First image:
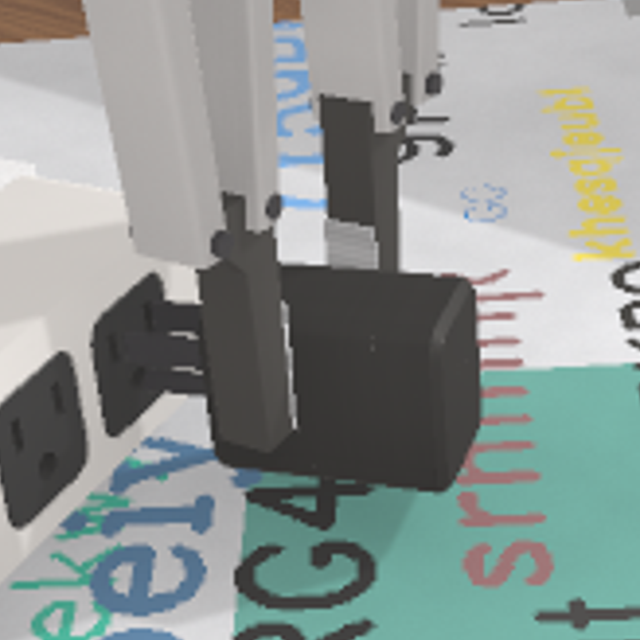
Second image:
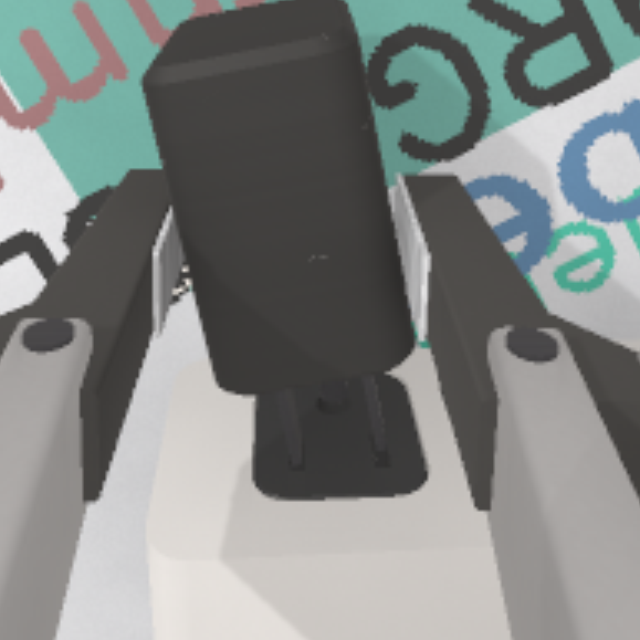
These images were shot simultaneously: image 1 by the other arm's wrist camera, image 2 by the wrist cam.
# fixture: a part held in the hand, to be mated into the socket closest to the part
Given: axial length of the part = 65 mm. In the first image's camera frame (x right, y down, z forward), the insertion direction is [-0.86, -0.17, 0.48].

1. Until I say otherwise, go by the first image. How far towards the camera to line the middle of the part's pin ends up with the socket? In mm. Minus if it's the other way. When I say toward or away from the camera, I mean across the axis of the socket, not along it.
-0.8
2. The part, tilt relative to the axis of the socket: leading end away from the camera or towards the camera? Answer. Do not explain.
Towards
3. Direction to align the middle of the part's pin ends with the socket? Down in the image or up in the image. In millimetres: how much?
Down, 0.8 mm
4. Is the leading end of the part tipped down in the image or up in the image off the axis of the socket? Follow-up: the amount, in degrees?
Down, 6 degrees
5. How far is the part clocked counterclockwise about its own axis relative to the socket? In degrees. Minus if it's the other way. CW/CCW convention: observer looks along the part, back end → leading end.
-2
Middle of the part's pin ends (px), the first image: x=143, y=353
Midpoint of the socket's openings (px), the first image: x=134, y=355
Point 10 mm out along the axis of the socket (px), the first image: x=177, y=365
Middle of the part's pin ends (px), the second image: x=337, y=420
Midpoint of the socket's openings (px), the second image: x=335, y=427
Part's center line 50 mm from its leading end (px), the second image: x=273, y=122
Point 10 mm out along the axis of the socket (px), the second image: x=334, y=371
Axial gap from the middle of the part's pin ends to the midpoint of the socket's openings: 2.3 mm
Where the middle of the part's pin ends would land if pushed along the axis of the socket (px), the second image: x=337, y=432
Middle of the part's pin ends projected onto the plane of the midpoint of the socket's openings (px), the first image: x=133, y=351
